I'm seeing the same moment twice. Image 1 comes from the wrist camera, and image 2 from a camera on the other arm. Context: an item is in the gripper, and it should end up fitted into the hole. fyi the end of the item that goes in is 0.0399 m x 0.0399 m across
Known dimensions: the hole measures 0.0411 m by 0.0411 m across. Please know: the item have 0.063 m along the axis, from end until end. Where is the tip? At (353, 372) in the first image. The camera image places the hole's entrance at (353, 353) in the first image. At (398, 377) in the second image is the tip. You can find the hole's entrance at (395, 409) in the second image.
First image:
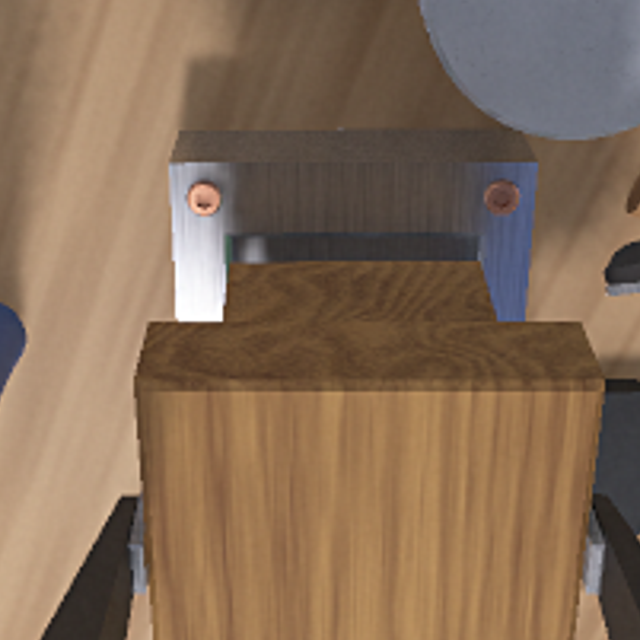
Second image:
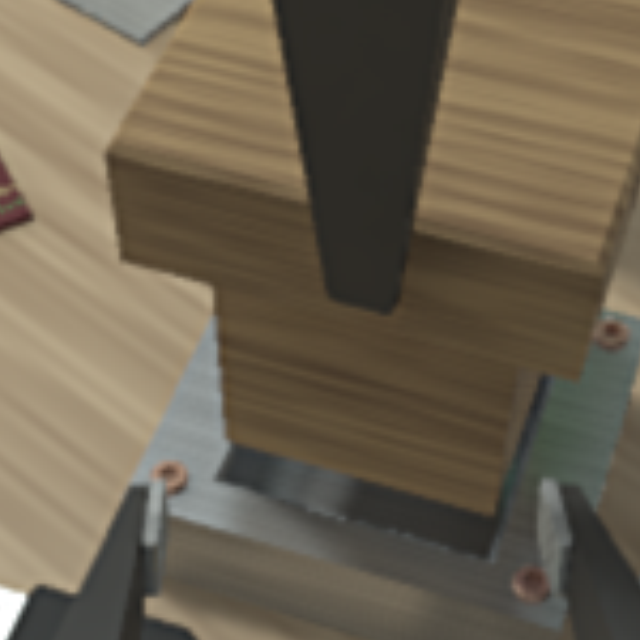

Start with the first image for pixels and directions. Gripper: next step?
It's lined up and straight, so push it straight in.
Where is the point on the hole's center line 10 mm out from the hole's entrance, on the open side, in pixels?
(355, 378)
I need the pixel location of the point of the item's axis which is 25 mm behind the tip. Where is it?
(357, 442)
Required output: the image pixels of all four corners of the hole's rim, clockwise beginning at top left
(230, 239), (479, 238), (466, 458), (238, 459)
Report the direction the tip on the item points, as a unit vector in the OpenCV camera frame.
[0.00, -0.52, 0.86]
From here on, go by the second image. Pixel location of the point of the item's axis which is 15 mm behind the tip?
(403, 311)
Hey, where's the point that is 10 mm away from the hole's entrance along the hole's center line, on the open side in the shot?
(399, 368)
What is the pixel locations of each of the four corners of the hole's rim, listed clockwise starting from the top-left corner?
(312, 279), (559, 344), (489, 555), (222, 477)
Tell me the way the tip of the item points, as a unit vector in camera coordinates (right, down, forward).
[0.01, 0.55, 0.84]
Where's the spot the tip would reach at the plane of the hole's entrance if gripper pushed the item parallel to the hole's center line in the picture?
(395, 407)
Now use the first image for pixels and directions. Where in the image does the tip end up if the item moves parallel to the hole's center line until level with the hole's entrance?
(352, 354)
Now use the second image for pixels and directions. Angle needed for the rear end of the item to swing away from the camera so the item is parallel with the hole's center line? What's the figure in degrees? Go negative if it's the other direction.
0
